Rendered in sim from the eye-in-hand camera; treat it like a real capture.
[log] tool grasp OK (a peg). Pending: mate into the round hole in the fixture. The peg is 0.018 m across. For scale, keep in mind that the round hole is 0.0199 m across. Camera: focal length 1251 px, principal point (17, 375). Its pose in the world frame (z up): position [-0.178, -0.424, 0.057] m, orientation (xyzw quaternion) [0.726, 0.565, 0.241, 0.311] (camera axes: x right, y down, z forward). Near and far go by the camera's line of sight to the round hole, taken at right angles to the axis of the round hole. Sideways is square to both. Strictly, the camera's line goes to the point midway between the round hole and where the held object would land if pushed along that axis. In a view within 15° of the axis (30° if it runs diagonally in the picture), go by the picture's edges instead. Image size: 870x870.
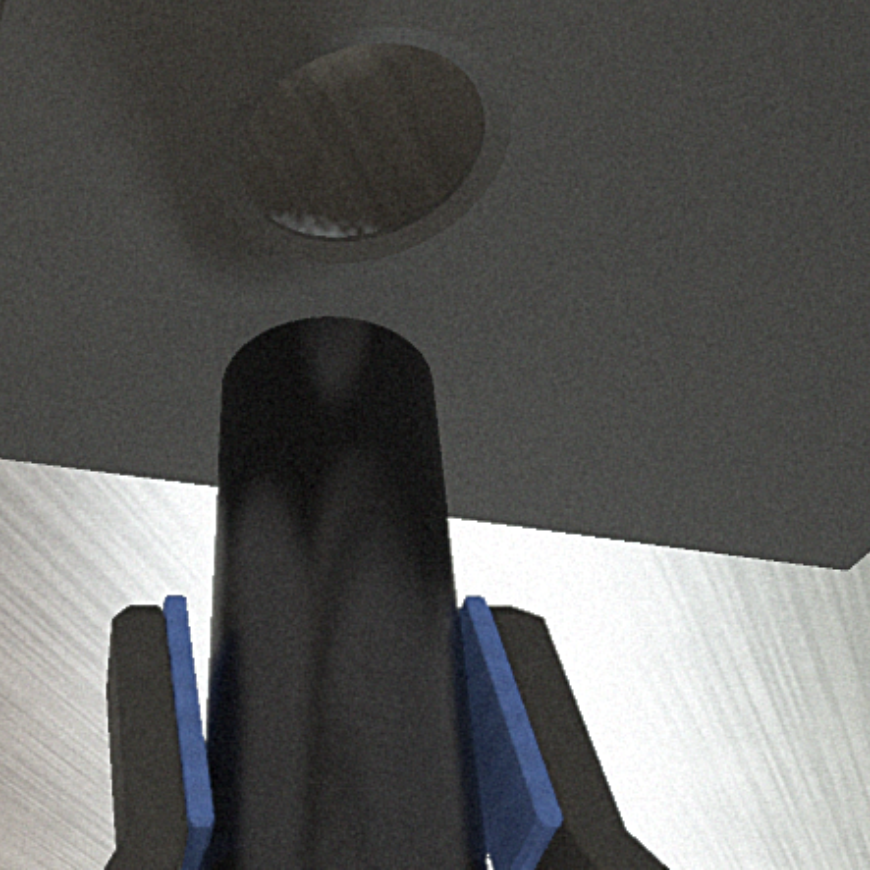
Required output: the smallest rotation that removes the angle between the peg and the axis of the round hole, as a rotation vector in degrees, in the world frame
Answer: [-8, 2, 0]

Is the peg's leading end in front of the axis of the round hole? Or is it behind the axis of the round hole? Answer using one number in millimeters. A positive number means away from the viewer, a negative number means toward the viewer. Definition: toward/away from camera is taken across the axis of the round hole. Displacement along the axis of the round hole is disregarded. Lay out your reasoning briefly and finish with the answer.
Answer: Tip at (325, 384), round hole at (361, 155)
Gap along the axis ≈ 8.2 mm
Pushed straight in, it lands at (310, 319)
Its miss has a component of 144.1 px away from the viewer
Scale that way ≈ 8.51 px/mm
Offset = 144.1 / 8.51 = 16.9 mm
Final answer: 16.9

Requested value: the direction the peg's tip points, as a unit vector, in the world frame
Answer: [0.04, 0.14, -0.99]

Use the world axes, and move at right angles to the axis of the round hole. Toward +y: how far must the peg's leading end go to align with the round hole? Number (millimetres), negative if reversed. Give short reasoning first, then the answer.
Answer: Move to the right ≈ 7.7 mm, along [-0.12, 0.99, 0.00]
Move away from the viewer ≈ -16.9 mm, along [0.99, 0.12, 0.00]
y: 7.7 × 0.99 + -16.9 × 0.12 = 5.6 mm
Final answer: 5.6

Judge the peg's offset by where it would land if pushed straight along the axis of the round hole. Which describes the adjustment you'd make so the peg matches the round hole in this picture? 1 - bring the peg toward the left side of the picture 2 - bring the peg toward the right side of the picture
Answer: 2

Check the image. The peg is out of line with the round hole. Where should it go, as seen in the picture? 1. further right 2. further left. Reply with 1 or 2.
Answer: 1

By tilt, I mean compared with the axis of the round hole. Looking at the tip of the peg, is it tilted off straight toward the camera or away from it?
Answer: Away

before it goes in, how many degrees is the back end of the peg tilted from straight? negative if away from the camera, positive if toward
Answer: +3°

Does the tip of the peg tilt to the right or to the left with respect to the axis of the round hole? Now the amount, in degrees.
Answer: Right, 8°

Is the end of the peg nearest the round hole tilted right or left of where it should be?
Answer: right

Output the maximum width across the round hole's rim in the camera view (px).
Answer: 254 px

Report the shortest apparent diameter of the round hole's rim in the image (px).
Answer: 189 px

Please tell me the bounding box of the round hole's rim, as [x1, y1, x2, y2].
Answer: [239, 48, 487, 247]

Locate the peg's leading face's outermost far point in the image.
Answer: (342, 443)

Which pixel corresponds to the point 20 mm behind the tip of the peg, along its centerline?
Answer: (331, 570)

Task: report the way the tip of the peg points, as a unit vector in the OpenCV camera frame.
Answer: [0.15, -0.71, 0.69]

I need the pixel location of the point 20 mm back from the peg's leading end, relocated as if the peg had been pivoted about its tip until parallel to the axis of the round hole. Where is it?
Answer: (369, 573)

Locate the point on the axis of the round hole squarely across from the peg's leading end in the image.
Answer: (381, 218)
